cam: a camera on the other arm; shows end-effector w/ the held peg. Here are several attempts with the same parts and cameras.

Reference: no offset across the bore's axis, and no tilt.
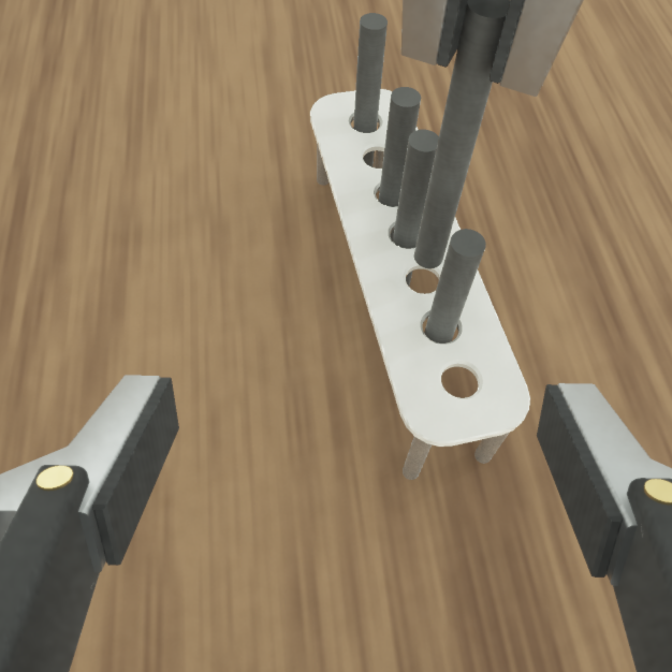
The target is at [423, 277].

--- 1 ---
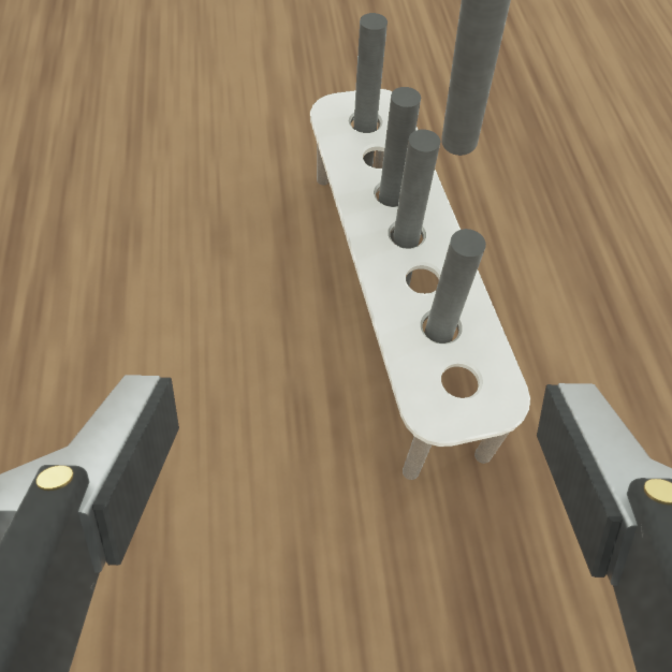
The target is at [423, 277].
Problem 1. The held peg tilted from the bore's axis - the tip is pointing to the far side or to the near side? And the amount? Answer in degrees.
Far side, 12 degrees
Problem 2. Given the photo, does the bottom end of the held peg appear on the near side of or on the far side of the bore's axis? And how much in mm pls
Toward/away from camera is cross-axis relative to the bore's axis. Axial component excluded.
Far side, 2.1 mm
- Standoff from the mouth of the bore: 47.5 mm

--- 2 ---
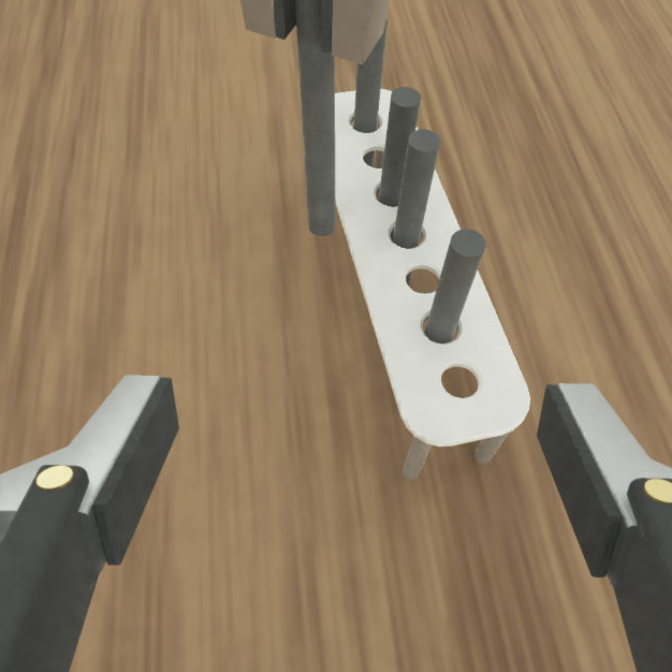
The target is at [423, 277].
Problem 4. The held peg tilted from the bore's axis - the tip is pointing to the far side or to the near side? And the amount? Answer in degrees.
Near side, 1 degree
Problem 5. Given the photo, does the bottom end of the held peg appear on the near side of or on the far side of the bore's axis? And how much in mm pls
Far side, 12.2 mm
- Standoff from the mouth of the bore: 2.8 mm

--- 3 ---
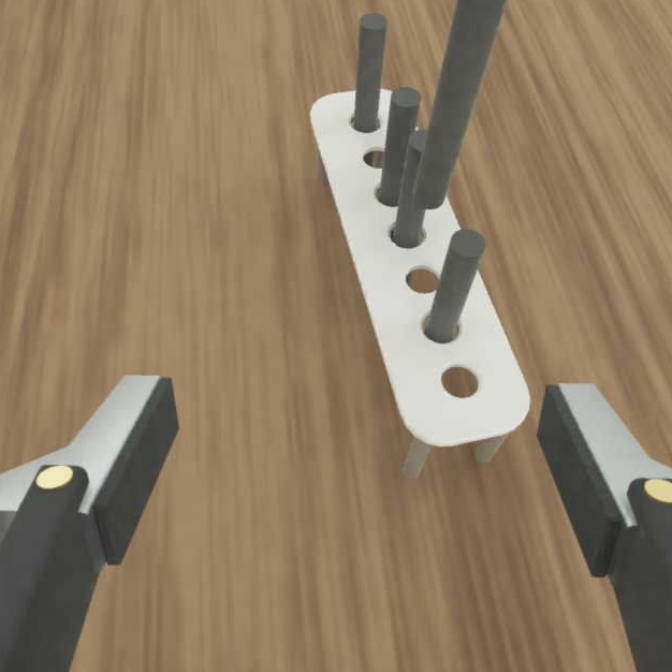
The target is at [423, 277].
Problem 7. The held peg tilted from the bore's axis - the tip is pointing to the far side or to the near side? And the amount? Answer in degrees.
Far side, 8 degrees
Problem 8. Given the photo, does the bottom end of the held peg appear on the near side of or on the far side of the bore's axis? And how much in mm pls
Far side, 1.2 mm
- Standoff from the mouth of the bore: 30.2 mm

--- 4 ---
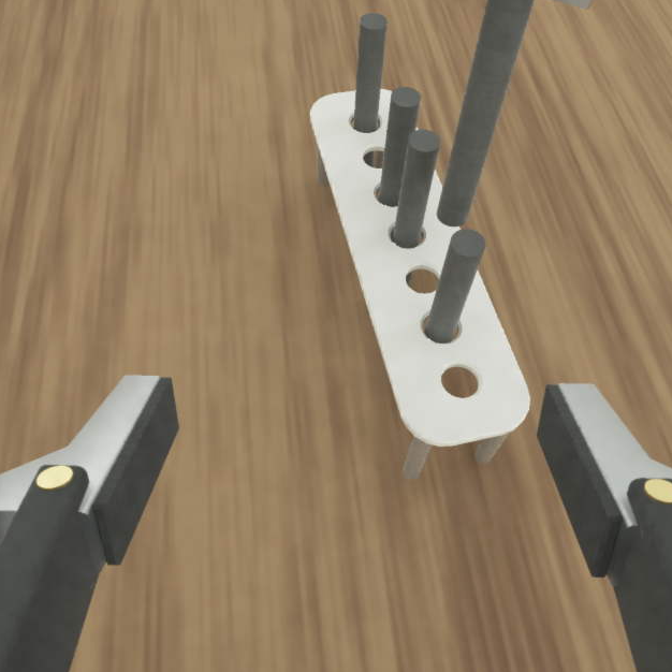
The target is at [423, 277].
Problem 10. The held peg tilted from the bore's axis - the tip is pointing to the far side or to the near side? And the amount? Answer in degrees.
0 degrees
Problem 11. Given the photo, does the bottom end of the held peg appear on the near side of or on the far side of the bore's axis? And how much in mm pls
Far side, 2.0 mm
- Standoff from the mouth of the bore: 24.8 mm

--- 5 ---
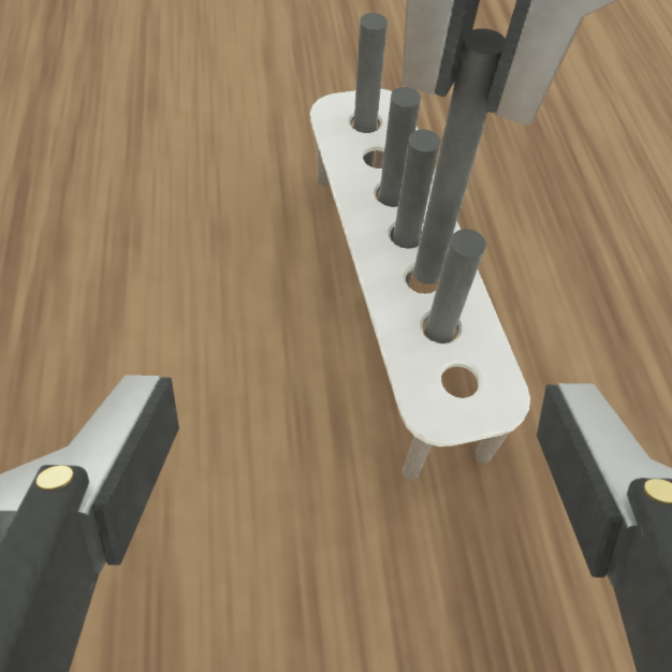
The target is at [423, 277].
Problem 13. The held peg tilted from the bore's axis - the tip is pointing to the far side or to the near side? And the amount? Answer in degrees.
0 degrees
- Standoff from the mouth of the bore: 2.5 mm

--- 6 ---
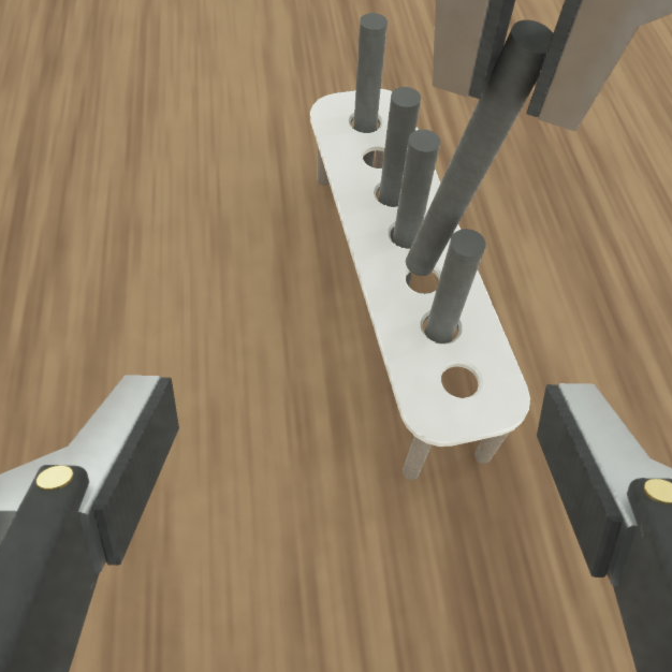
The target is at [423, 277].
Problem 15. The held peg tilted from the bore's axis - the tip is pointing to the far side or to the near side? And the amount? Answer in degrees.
Far side, 3 degrees
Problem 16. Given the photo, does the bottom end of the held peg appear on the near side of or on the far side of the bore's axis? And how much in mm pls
Near side, 3.4 mm
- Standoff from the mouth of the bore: 10.2 mm

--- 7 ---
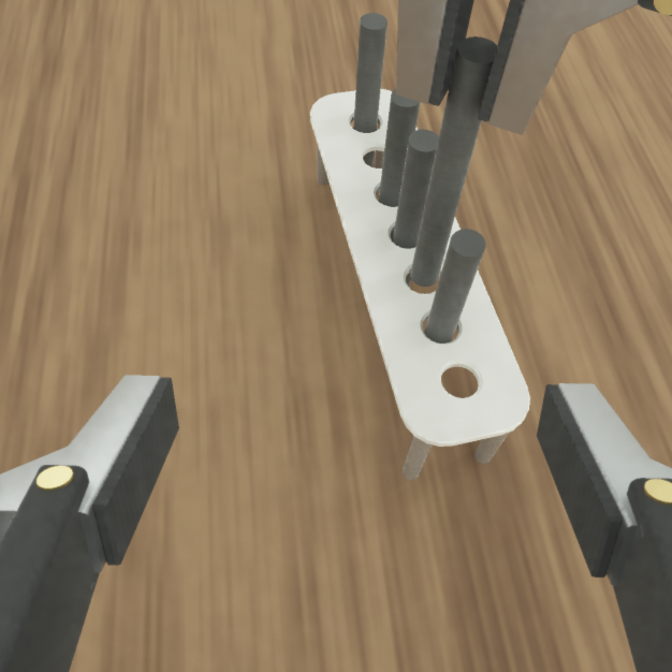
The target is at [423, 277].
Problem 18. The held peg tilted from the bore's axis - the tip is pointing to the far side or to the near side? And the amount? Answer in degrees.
0 degrees
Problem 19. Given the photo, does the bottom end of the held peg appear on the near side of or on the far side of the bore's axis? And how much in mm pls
Far side, 0.5 mm
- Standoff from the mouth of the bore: 0.7 mm
